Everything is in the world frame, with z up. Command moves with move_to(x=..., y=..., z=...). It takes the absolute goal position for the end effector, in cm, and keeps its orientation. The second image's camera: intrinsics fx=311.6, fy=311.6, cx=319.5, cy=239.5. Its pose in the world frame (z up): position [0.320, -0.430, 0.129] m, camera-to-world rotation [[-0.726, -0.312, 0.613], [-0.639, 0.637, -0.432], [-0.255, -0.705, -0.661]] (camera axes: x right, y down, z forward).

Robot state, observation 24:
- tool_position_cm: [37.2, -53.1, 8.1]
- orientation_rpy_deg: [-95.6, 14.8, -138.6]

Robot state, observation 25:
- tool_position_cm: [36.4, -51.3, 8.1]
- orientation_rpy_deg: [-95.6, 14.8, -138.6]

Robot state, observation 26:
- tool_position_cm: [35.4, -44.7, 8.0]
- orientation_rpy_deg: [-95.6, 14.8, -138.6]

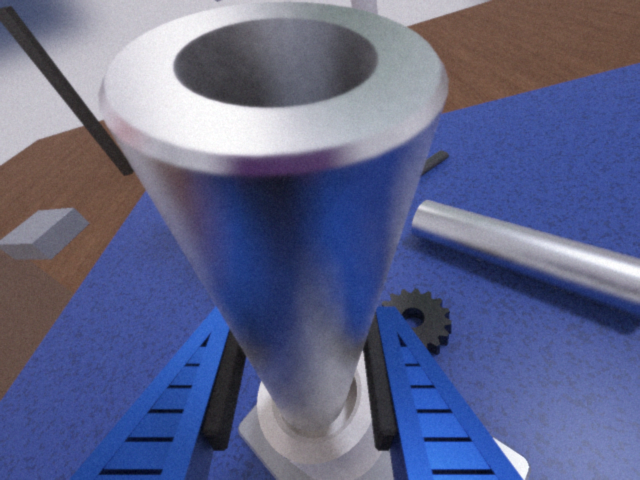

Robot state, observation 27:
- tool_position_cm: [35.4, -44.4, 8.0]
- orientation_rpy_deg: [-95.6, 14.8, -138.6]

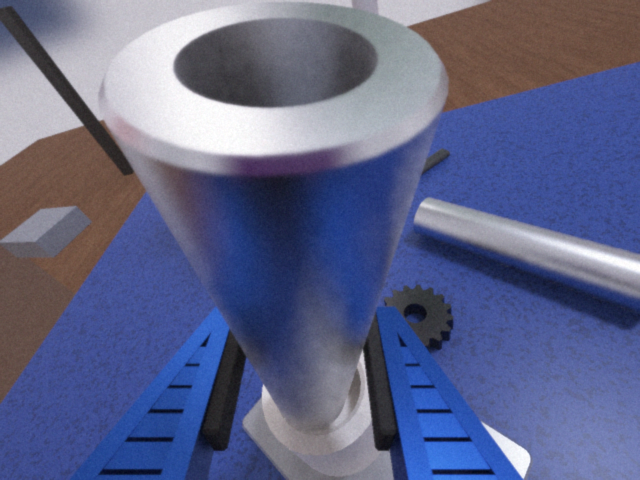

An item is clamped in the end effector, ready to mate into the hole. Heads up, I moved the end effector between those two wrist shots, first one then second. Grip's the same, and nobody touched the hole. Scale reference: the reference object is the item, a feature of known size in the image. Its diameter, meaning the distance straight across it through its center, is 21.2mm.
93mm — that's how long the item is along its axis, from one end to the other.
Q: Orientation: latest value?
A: [-95.6, 14.8, -138.6]
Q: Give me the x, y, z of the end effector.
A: [35.4, -44.4, 8.0]
